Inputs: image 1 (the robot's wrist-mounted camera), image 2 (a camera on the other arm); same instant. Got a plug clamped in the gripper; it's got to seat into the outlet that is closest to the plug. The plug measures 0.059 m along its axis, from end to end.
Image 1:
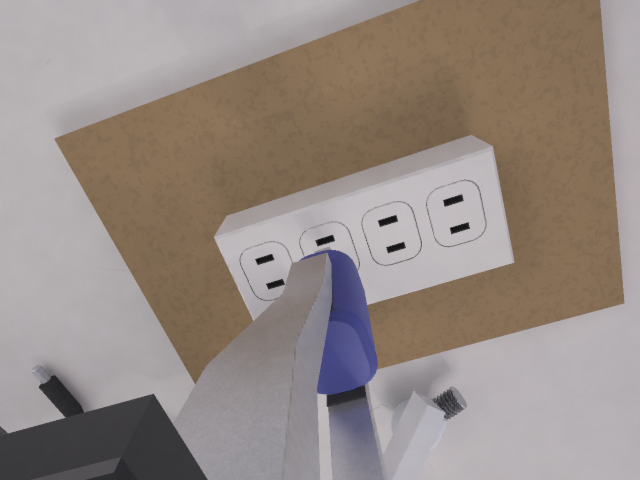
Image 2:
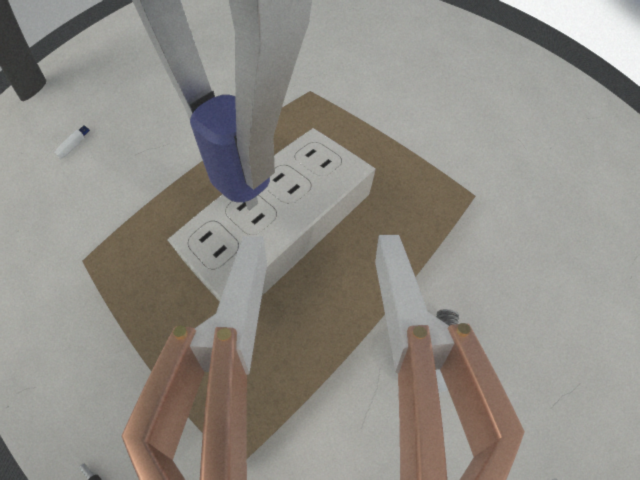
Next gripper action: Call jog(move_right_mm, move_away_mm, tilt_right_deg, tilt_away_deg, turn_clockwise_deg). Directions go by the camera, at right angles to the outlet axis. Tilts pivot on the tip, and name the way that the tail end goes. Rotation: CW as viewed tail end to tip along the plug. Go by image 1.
jog(1.0, 0.8, 0, -1, 0)
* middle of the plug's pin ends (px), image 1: [327, 263]
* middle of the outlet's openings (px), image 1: [329, 253]
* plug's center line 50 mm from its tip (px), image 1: [330, 340]
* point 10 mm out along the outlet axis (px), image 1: [330, 263]
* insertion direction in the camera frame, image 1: [0.01, -0.39, 0.92]
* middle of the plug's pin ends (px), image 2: [245, 199]
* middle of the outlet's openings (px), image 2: [250, 212]
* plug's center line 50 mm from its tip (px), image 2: [228, 129]
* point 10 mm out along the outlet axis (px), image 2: [247, 201]
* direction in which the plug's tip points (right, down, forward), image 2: [-0.05, 0.46, 0.88]
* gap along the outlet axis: 11 mm
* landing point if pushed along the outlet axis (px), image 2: [248, 211]
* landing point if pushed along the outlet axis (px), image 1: [327, 252]
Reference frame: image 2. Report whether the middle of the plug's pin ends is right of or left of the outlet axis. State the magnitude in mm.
left, 1 mm
